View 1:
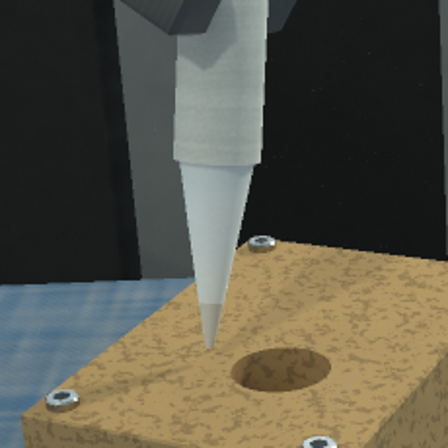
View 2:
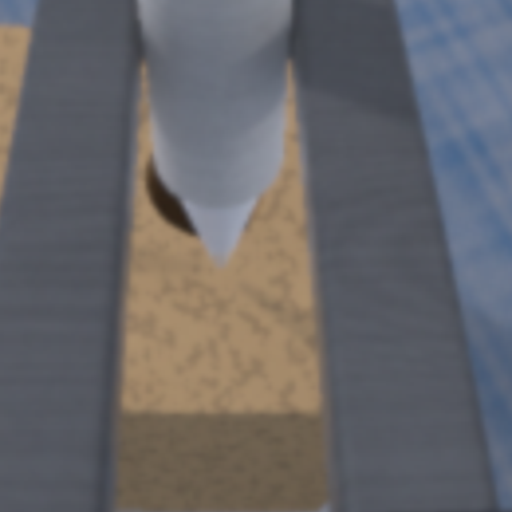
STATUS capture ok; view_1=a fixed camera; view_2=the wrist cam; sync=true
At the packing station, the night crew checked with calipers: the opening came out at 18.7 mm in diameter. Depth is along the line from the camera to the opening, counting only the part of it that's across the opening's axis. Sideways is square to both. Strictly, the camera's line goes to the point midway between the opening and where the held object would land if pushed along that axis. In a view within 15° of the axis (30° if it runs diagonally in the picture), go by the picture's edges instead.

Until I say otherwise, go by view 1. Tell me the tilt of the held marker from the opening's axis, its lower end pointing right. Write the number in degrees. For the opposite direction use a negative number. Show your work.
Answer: Lower end at (209, 347)
50 mm back along its center line: (220, 81)
If it were straight, that would be at (187, 92)
The difference has a component of 33.4 px right
At about 5.55 px/mm, that's 33.4 / 5.55 = 6.0 mm
Its rear end leans asin(6.0 / 50) = 7° that way, so its lower end points left
=> -7

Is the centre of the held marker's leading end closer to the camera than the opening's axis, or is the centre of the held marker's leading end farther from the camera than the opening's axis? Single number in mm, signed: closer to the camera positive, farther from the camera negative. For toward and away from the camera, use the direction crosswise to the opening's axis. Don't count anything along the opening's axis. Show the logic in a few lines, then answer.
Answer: View 1: lower end at (209, 347), opening at (280, 369)
View 2: lower end at (220, 263), opening at (205, 182)
Let g be the gap along the axis, d the offset away from view 1's camera, and s the offset to the right in view 1
s ≈ -12.9 mm
In view 1 it looks 4.9 mm out along the axis: 0.9 g + 0.44 d + 0.01 s = 4.9
In view 2 it looks -9.6 mm out along the axis: 0.49 g - 0.72 d + 0.48 s = -9.6
Solving: g = 2.5 mm, d = 6.4 mm
=> -6.4

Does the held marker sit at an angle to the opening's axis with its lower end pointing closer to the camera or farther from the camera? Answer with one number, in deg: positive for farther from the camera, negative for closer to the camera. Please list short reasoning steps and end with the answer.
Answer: If it were straight, the held marker would be seen about 65° from end-on
It's seen about 77° from end-on
Its rear end leans 77 - 65 = 12° farther from the camera, so its lower end points closer to the camera
=> -12
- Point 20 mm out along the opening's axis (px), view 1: (273, 269)
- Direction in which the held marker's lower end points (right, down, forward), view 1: [-0.04, 0.99, 0.15]
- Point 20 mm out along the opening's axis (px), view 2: (236, 119)
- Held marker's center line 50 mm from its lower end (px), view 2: (217, 93)
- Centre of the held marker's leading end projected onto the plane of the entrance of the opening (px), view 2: (216, 270)
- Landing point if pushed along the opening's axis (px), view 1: (210, 359)

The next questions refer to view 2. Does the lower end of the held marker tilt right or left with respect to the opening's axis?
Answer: Right

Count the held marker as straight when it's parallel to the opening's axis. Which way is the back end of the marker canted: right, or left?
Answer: It's canted left.
